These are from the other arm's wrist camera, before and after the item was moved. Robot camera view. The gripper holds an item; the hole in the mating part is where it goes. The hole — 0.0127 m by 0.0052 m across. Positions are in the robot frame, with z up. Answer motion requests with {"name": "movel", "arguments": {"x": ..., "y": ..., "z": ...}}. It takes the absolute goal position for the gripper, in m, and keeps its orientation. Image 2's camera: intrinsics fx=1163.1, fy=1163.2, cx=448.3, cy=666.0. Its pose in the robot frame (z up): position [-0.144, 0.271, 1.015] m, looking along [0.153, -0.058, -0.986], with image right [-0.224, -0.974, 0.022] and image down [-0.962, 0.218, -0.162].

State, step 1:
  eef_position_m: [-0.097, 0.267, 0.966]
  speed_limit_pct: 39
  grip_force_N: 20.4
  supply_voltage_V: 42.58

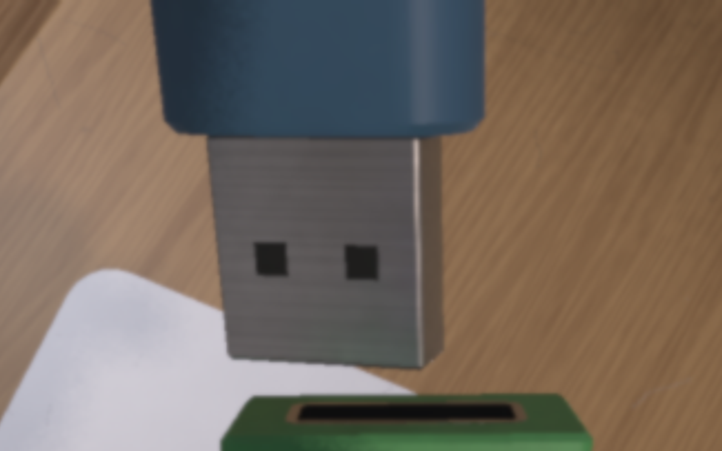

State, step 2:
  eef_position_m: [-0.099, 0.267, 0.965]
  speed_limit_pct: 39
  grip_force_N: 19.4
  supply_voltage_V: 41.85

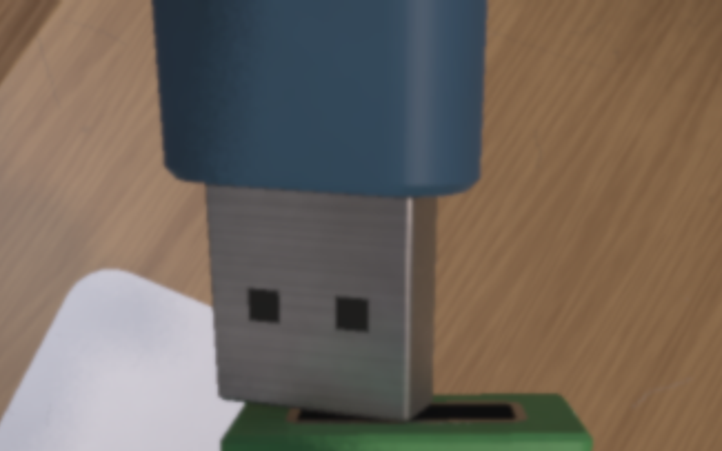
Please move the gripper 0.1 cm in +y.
{"name": "movel", "arguments": {"x": -0.099, "y": 0.268, "z": 0.965}}
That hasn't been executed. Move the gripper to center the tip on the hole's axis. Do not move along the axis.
{"name": "movel", "arguments": {"x": -0.100, "y": 0.262, "z": 0.965}}
